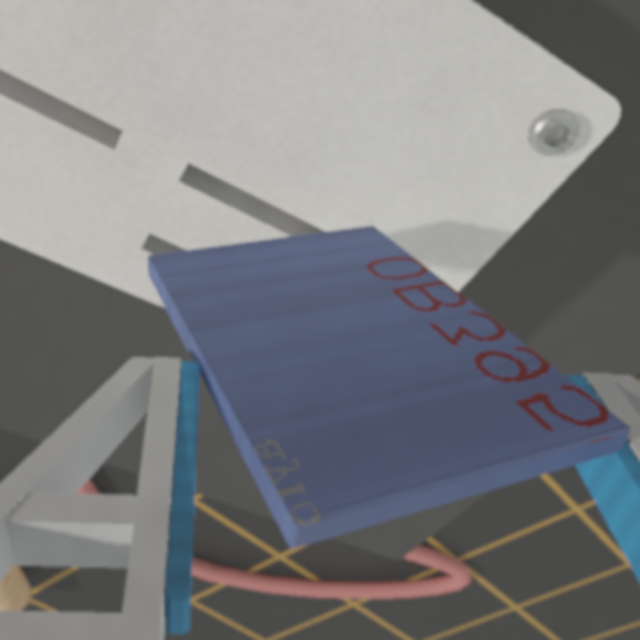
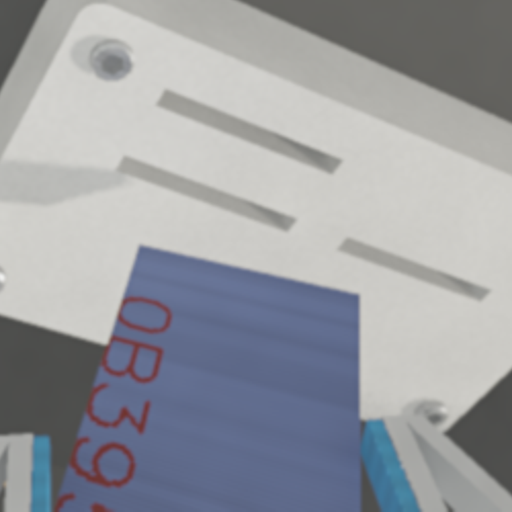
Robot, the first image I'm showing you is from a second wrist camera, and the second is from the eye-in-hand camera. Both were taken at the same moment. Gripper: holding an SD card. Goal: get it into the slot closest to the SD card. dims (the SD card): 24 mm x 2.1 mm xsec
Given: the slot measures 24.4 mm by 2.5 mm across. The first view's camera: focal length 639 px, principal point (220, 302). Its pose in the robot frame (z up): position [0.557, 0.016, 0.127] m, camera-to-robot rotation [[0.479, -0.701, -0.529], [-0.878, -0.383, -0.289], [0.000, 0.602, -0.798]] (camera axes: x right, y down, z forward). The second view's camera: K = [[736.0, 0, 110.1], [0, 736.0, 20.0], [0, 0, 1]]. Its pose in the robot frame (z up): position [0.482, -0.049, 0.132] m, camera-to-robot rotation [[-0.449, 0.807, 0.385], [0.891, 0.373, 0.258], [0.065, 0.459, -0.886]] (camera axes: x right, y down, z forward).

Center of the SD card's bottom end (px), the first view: (265, 247)
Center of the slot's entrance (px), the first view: (278, 219)
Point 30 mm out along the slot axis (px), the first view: (306, 414)
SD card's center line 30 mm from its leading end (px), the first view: (455, 461)
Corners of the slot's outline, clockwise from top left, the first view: (188, 162), (371, 254), (359, 269), (177, 181)
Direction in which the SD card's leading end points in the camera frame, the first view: [-0.34, -0.51, 0.79]
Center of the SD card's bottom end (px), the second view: (245, 273)
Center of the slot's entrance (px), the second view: (209, 195)
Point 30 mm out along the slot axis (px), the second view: (274, 433)
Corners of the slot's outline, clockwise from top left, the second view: (124, 154), (298, 218), (287, 232), (114, 170)
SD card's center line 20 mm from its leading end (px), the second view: (216, 453)
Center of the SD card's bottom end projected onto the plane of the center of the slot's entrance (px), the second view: (226, 210)
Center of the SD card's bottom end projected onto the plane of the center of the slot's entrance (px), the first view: (260, 199)
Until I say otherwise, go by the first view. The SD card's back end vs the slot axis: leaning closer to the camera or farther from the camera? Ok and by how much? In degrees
Closer, 1°
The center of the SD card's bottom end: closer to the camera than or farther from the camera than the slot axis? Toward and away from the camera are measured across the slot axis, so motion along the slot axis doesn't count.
Closer
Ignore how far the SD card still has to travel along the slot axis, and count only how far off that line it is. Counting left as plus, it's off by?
2 mm
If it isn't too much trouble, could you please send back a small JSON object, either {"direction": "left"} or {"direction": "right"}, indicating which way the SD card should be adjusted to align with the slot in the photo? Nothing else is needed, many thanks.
{"direction": "right"}
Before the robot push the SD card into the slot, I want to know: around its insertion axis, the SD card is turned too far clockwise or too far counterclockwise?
Too far counterclockwise
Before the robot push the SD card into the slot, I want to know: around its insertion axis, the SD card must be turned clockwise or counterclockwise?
Clockwise
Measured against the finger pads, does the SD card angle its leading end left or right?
Left
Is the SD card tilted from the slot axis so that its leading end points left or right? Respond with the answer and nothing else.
Left
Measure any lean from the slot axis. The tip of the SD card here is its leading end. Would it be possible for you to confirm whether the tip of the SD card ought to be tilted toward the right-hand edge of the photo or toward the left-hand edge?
It ought to be tilted toward the right-hand edge.
